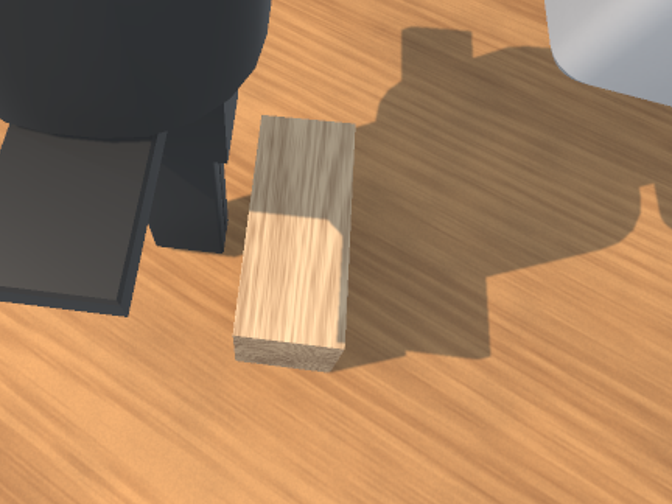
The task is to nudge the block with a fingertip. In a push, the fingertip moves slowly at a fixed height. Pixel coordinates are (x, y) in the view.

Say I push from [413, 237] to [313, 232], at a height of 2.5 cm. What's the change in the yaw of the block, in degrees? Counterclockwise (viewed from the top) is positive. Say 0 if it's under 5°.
0

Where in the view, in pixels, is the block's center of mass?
[295, 242]
